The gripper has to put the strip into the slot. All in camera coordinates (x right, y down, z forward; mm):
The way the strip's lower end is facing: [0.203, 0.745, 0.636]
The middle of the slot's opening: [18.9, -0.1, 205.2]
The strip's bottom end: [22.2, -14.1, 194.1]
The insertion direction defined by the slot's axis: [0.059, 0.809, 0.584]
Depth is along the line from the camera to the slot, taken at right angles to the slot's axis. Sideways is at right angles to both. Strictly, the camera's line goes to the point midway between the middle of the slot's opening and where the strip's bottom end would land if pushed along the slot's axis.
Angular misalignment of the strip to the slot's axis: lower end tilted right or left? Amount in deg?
8° right
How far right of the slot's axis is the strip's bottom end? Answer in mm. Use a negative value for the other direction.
4.4
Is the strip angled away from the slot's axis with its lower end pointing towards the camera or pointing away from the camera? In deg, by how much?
5° away
